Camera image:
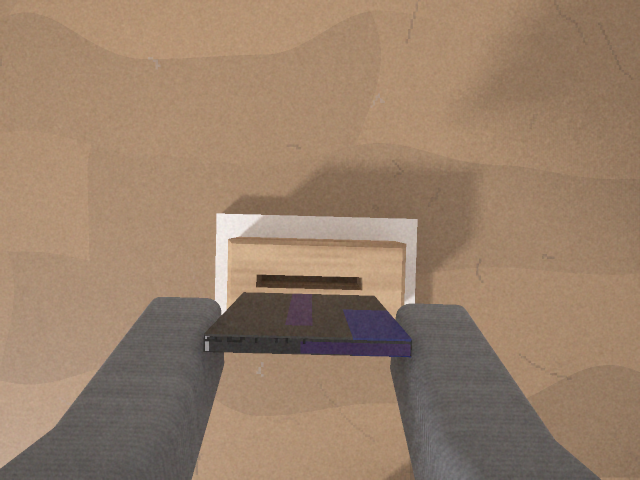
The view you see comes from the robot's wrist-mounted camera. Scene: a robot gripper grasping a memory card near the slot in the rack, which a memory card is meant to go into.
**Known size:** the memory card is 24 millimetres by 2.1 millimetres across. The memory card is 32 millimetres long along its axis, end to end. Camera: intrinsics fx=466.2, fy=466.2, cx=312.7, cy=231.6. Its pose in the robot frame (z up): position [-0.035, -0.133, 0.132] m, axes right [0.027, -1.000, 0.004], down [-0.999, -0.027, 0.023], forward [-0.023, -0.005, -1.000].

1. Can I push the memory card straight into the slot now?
Yes. It's lined up and straight, so push it straight in.

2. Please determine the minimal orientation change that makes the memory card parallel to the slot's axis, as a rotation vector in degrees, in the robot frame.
[0, 0, 0]

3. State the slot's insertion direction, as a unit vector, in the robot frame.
[0.00, 0.00, -1.00]
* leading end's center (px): [308, 299]
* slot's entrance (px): [309, 282]
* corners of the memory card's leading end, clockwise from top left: [243, 292], [374, 295], [374, 306], [243, 303]
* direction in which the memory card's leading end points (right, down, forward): [-0.01, -0.02, 1.00]
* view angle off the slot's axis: 7 degrees

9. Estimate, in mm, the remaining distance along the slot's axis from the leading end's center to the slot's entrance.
Unclear when looking along the axis: roughly 22 to 34 mm. A look from the side would settle it.
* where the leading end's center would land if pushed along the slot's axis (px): [309, 282]
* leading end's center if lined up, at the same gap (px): [308, 299]
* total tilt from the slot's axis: 0 degrees
